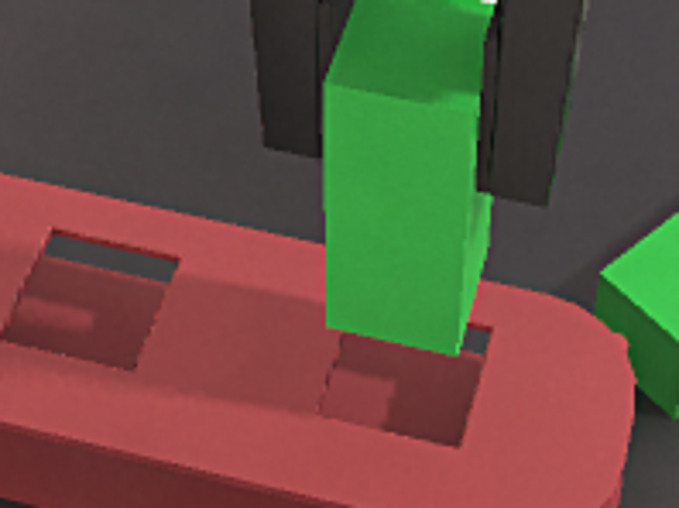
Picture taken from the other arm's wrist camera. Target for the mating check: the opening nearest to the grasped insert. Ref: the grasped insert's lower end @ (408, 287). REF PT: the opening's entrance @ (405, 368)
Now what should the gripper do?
It's lined up and straight, so push it straight in.

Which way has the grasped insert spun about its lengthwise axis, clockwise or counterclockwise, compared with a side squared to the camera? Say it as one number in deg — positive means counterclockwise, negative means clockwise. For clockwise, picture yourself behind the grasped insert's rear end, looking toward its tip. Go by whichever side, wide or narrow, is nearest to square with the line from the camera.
-12.6
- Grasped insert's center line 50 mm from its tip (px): (416, 69)
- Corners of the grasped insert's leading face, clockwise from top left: (361, 221), (487, 249), (457, 356), (325, 326)
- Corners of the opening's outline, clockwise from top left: (355, 294), (492, 325), (459, 447), (315, 413)
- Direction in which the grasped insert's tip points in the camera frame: [-0.03, 0.76, 0.65]
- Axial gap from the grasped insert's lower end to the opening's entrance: 22.4 mm
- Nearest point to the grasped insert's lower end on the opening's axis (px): (409, 284)
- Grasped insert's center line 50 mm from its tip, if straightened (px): (416, 69)
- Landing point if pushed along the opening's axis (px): (405, 371)
